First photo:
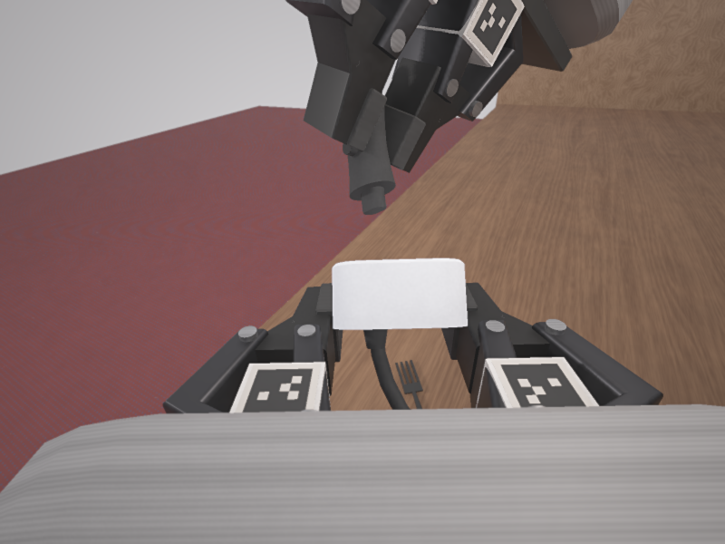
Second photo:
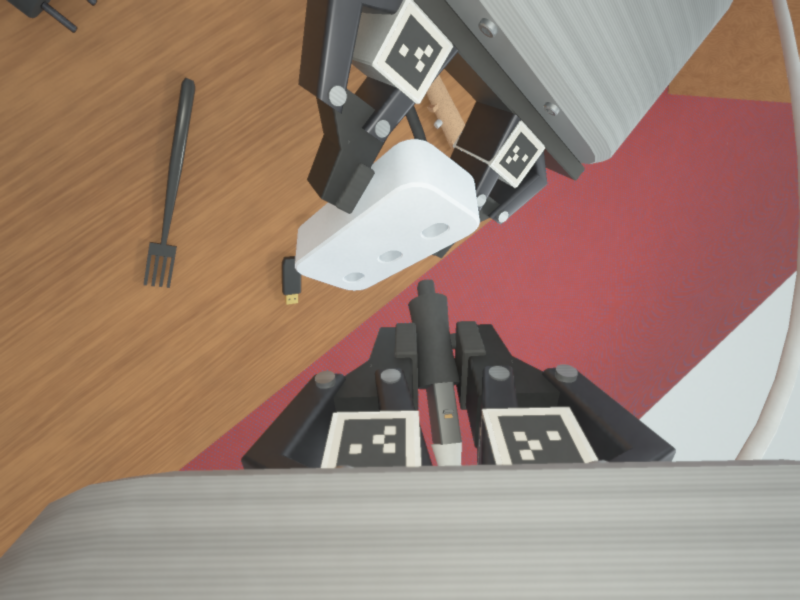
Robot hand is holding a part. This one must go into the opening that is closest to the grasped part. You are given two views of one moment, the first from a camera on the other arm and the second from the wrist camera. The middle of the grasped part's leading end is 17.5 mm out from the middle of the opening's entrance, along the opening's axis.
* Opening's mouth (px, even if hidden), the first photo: (373, 266)
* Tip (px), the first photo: (374, 211)
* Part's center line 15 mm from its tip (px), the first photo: (368, 163)
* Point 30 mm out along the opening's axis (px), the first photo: (370, 164)
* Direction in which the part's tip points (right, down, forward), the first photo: [0.12, 0.99, -0.11]
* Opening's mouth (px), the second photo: (435, 231)
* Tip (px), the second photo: (425, 284)
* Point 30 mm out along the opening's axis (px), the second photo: (442, 317)
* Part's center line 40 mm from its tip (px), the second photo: (442, 415)
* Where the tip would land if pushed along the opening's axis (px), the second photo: (422, 237)
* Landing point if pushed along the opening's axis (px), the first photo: (376, 268)
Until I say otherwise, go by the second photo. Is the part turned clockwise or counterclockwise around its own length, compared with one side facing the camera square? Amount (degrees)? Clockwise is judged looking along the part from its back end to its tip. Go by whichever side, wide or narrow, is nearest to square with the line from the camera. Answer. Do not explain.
Clockwise, 11°
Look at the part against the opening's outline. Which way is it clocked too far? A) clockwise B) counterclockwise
B
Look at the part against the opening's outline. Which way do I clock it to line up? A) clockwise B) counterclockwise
A
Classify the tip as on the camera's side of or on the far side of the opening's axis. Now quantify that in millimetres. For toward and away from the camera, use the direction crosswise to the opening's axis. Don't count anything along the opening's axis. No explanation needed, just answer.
Far side, 3 mm
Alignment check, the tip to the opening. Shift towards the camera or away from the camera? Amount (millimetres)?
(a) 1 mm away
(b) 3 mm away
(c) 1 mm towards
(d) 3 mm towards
d
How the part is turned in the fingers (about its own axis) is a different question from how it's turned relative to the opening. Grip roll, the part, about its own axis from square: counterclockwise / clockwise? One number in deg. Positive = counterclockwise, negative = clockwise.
-6
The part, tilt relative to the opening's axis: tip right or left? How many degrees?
Left, 3°
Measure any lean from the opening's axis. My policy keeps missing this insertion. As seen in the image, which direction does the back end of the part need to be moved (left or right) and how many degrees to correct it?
Left, 3 degrees
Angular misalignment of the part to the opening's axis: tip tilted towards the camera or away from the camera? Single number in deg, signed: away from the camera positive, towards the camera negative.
-5
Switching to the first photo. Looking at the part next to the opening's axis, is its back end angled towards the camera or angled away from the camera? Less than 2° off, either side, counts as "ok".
ok
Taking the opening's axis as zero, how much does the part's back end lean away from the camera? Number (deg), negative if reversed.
0
